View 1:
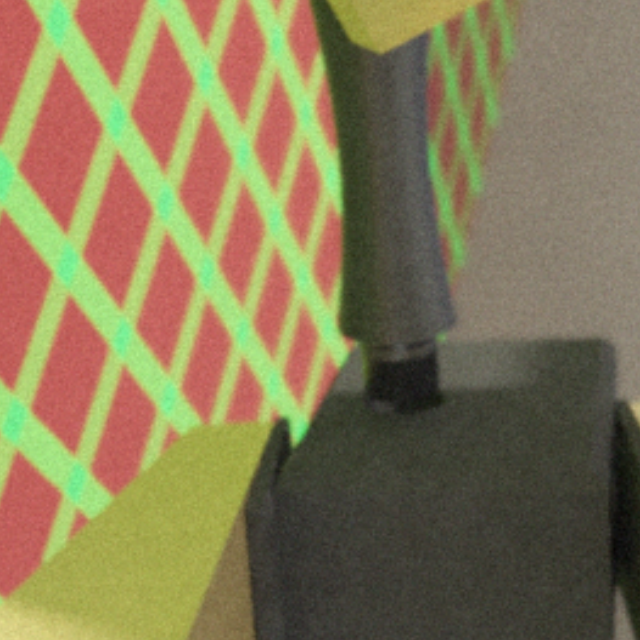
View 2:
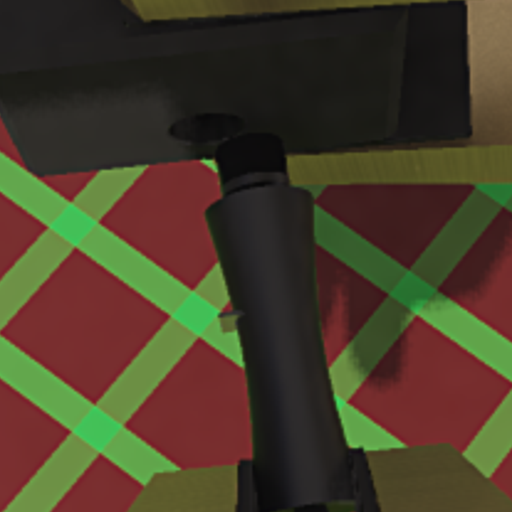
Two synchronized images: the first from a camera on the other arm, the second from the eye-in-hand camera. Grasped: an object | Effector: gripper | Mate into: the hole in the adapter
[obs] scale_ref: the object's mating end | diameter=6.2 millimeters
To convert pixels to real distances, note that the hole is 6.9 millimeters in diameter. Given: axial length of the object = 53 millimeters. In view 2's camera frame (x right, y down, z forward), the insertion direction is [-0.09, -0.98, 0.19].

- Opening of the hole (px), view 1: (405, 399)
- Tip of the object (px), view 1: (402, 389)
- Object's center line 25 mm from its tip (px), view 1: (378, 88)
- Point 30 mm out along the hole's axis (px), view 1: (379, 42)
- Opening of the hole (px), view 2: (207, 129)
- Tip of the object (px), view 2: (248, 146)
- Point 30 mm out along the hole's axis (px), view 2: (238, 456)
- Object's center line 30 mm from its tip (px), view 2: (303, 472)
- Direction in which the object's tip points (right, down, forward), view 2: [-0.16, -0.97, 0.19]
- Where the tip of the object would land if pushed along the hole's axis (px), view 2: (246, 123)
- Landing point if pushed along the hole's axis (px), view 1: (404, 413)
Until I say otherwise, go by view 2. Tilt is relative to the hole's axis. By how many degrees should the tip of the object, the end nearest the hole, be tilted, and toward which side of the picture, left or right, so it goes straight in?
4° to the right
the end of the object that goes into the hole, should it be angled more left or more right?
right
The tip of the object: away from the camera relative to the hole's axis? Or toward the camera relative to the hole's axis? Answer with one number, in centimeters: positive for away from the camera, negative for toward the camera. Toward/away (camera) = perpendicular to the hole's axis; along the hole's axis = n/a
-0.05
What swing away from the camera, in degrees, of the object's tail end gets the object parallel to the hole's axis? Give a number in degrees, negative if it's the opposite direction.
0
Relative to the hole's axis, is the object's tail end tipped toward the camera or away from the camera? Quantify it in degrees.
0°
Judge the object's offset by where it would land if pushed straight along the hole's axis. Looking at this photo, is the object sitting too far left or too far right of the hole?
It's sitting too far right.
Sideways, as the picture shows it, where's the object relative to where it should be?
Too far right
